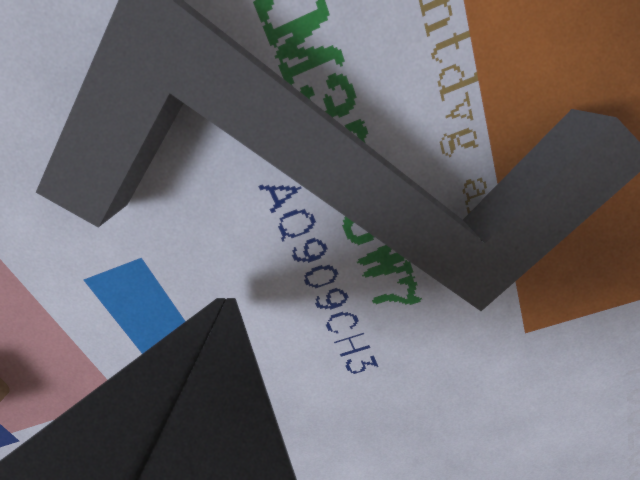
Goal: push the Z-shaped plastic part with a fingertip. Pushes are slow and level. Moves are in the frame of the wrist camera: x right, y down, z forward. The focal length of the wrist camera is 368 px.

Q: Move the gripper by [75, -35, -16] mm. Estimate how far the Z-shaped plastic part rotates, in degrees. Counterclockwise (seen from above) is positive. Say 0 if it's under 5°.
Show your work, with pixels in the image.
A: The push goes from [228, 309] to [529, 174].
In the image, it goes mostly right.
The center of mass is at [340, 166].
The push's line passes below the center of mass.
Pushing right, below the center of mass, turns it counterclockwise.
Answer: 27
